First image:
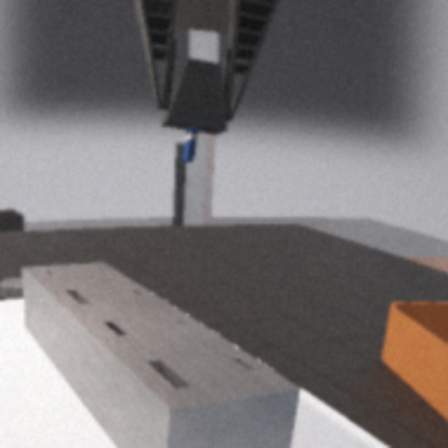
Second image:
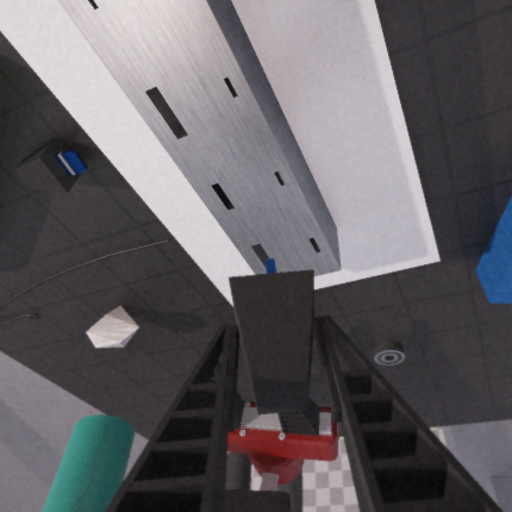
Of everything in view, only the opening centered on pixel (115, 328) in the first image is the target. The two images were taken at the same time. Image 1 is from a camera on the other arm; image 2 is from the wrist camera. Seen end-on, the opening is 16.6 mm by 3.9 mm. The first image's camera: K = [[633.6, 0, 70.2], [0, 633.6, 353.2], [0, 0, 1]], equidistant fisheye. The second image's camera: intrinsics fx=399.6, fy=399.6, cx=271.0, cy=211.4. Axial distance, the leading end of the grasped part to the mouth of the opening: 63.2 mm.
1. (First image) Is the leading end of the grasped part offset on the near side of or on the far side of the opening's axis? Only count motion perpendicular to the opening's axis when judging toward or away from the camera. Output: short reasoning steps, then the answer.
The first image: leading end at [187, 162], opening at [115, 328]
The second image: leading end at [271, 272], opening at [223, 197]
Let g be the gap along the axis, d the offset away from the first image's camera, and s the offset to the right in the first image
s ≈ 25.5 mm
In the first image it looks 66.7 mm out along the axis: 0.95 g + 0.32 d - 0.02 s = 66.7
In the second image it looks 20.1 mm out along the axis: 0.66 g - 0.74 d - 0.17 s = 20.1
Solving: g = 63.0 mm, d = 23.1 mm
So: far side

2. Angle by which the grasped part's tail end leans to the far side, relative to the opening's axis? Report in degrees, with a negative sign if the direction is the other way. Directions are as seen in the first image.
5

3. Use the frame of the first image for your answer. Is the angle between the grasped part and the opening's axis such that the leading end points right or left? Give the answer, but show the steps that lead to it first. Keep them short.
Leading end at [187, 162]
30 mm back along its center line: [198, 88]
If it were straight, that would be at [190, 87]
The difference has a component of 8.2 px right
At about 2.55 px/mm, that's 8.2 / 2.55 = 3.2 mm
Its tail end leans asin(3.2 / 30) = 6° that way, so its leading end points left
So: left

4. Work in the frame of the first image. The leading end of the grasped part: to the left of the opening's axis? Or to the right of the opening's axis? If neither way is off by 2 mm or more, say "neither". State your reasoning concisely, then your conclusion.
Leading end at [187, 162], opening at [115, 328]
Gap along the axis ≈ 63.2 mm
Pushed straight in, it lands at [179, 314]
Its miss has a component of 63.7 px right
Scale that way ≈ 2.49 px/mm
Offset = 63.7 / 2.49 = 25.6 mm
So: right

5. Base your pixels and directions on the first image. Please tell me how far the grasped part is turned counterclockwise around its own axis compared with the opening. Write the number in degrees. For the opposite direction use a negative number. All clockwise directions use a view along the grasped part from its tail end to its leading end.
-21

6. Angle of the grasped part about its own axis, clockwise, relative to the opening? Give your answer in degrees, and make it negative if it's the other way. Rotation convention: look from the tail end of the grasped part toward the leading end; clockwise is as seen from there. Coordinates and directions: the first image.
21
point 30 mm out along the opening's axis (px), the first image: [117, 251]
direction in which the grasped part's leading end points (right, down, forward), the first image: [-0.13, 0.95, 0.28]
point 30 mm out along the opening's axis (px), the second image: [213, 243]
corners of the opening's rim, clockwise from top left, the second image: [210, 185], [218, 182], [235, 208], [227, 210]
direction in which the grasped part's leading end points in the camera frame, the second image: [-0.06, -0.60, 0.80]
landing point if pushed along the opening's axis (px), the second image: [278, 158]
